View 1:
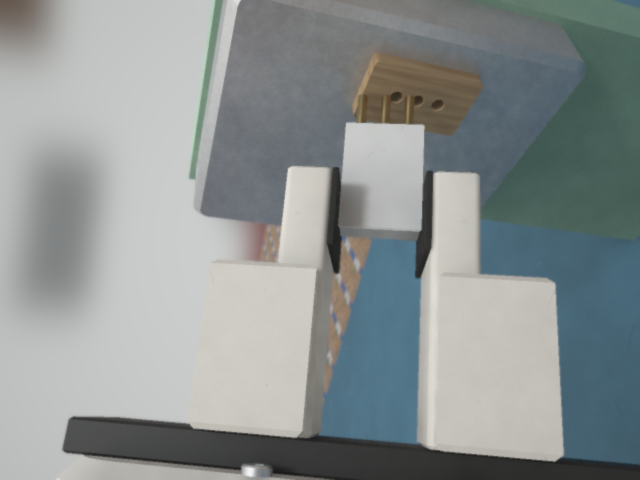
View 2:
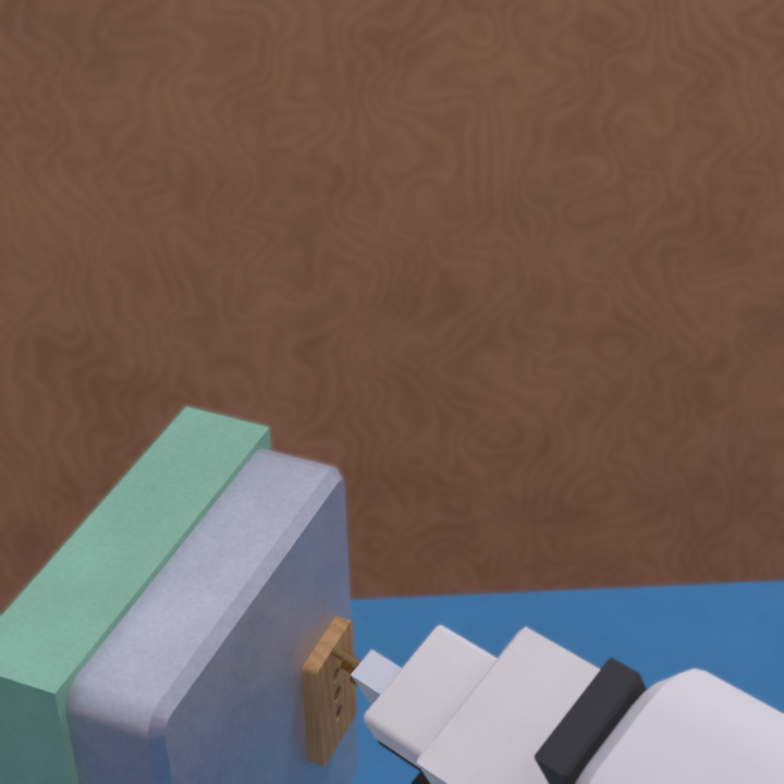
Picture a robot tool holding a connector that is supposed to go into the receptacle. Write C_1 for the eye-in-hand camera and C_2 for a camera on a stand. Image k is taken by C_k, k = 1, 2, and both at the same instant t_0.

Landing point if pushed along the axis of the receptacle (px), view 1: (385, 93)
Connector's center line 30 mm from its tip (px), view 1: (379, 226)
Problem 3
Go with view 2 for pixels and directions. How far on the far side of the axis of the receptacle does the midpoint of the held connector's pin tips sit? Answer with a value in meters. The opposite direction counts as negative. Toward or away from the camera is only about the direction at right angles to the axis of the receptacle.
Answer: -0.0057
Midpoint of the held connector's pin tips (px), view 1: (386, 97)
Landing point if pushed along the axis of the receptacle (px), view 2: (337, 661)
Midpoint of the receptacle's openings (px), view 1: (417, 101)
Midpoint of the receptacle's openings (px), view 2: (338, 694)
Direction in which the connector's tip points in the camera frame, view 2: [-0.71, -0.35, 0.61]
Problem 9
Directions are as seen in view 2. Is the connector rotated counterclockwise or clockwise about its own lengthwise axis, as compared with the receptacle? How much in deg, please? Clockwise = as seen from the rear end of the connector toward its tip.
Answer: Counterclockwise, 21°
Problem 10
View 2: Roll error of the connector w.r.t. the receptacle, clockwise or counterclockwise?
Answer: Counterclockwise
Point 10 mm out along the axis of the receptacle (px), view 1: (426, 131)
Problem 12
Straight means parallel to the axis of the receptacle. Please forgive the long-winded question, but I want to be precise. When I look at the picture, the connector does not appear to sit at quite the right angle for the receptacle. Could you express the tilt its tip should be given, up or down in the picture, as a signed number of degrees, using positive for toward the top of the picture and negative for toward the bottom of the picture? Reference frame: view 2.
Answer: -13°
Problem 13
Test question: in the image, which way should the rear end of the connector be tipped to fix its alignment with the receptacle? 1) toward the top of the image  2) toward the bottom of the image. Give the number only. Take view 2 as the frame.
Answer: 1
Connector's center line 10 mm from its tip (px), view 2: (382, 688)
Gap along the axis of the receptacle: 0.0014 m
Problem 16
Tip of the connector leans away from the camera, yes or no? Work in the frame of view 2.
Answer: Yes
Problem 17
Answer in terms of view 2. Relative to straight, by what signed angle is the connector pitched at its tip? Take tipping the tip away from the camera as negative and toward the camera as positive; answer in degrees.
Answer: -17°
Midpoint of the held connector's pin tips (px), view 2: (344, 663)
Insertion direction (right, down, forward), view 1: [-0.08, -0.79, 0.60]
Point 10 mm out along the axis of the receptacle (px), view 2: (386, 708)
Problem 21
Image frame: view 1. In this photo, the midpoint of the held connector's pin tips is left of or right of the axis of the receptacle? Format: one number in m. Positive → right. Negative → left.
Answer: -0.0063
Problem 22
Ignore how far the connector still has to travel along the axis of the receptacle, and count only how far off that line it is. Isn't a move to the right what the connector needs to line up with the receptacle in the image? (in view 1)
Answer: Yes
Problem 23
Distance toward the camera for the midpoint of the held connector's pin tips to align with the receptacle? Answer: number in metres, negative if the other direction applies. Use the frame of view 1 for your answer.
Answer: -0.0050
